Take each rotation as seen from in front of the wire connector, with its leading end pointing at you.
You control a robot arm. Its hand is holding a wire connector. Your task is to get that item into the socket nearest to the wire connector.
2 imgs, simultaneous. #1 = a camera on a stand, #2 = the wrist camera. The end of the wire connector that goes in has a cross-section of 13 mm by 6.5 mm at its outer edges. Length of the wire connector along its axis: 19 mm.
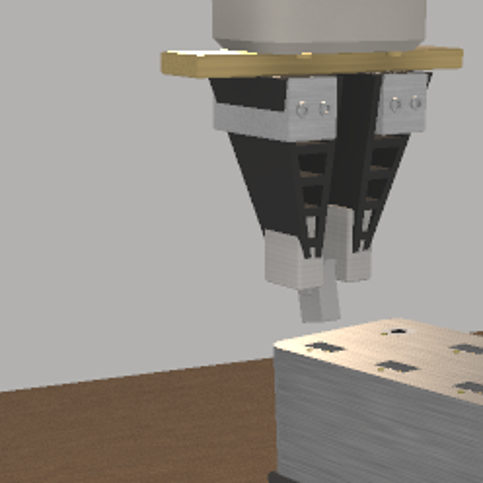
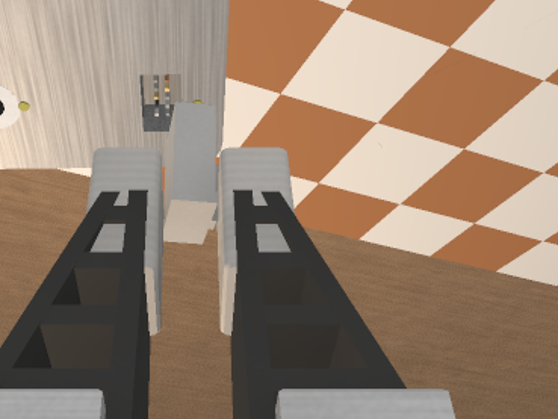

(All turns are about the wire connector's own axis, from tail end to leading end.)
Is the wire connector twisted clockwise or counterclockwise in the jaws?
Counterclockwise

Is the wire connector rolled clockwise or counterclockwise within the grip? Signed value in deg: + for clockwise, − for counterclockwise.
-8
